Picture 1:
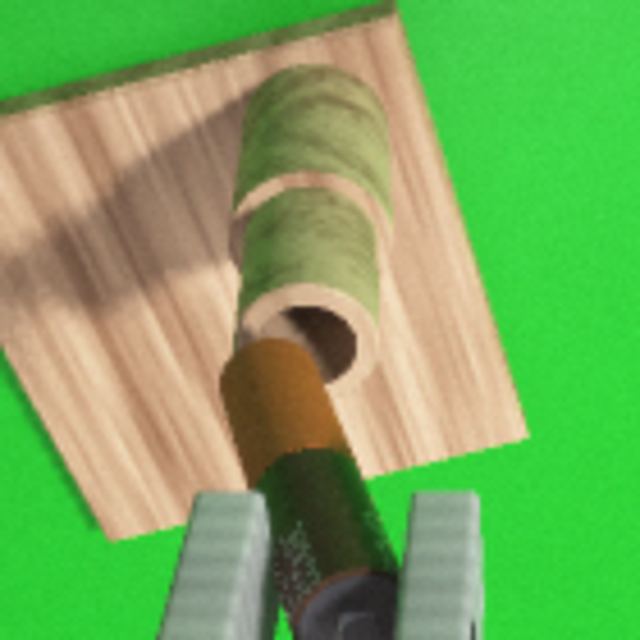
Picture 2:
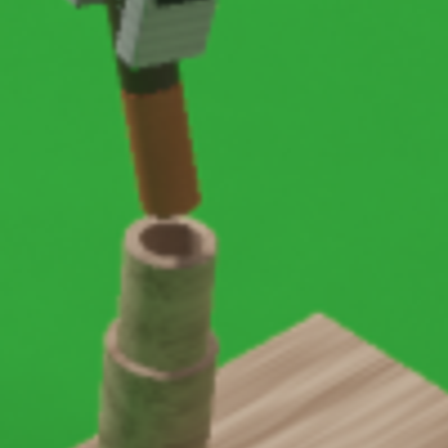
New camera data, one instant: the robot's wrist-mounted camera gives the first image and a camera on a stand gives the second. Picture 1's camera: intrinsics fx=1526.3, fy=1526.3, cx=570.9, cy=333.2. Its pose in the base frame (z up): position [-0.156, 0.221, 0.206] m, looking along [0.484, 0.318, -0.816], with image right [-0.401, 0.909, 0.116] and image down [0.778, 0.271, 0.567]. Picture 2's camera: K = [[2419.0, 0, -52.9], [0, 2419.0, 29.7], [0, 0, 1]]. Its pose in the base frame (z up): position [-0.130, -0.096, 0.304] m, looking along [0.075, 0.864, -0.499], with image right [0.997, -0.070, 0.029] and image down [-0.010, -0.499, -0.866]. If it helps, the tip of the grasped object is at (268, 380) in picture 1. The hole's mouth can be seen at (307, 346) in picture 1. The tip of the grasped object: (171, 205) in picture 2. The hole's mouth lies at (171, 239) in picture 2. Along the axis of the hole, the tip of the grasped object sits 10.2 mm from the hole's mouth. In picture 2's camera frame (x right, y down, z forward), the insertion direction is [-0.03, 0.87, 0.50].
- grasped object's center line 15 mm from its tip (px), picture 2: (158, 127)
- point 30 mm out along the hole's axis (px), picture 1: (299, 523)
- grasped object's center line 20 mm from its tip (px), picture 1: (302, 476)
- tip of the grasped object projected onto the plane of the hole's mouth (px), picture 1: (272, 326)
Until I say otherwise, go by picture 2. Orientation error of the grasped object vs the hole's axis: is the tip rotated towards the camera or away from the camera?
towards
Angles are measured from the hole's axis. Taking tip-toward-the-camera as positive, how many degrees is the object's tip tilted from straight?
6.3 degrees
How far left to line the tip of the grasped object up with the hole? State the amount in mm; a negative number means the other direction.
-0.5
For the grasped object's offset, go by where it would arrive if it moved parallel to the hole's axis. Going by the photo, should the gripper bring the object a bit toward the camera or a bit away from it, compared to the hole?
A bit away from the camera, 4.7 mm.
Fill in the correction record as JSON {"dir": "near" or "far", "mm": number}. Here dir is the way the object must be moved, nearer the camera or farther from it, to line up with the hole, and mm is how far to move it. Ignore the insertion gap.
{"dir": "far", "mm": 4.7}
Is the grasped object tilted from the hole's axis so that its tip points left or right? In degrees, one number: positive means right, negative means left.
13.3
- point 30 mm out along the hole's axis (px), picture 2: (184, 94)
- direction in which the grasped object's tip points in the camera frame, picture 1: [-0.33, -0.43, 0.84]
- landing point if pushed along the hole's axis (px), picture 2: (167, 254)
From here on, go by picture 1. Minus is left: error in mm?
-3.9 mm
